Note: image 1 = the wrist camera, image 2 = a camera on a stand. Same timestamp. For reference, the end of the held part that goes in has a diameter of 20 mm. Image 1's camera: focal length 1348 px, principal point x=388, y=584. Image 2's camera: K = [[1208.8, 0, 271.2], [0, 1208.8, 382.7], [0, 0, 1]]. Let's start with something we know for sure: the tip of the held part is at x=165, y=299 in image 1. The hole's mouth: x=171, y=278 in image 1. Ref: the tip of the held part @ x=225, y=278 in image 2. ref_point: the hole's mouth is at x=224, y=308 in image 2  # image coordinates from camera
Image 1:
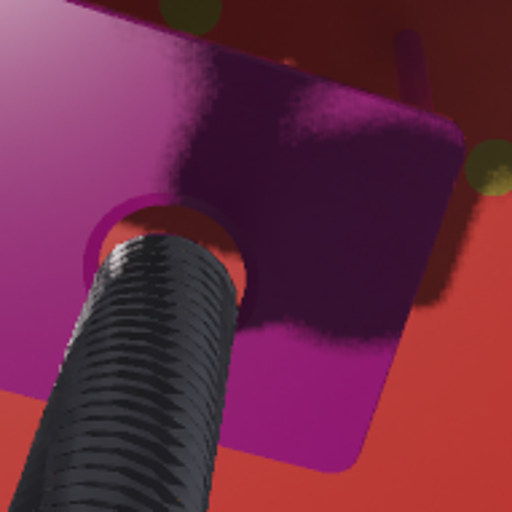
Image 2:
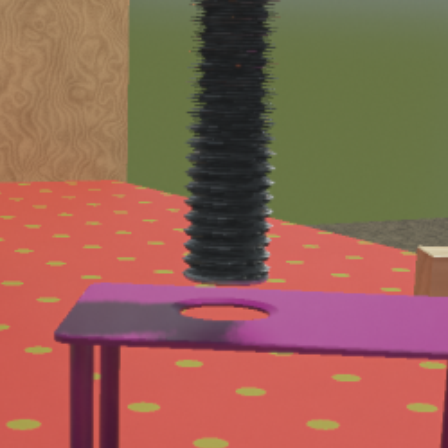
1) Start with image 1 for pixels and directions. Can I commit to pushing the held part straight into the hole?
Yes. It's lined up and straight, so push it straight in.
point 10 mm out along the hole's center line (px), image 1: x=163, y=308
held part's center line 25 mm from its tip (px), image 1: x=143, y=386
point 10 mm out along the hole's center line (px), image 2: x=226, y=264
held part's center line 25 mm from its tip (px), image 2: x=229, y=165
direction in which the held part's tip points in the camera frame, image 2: [-0.04, 0.96, 0.27]
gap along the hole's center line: 6.9 mm
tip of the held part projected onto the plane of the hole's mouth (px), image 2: x=224, y=308
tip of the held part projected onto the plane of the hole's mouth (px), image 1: x=171, y=278
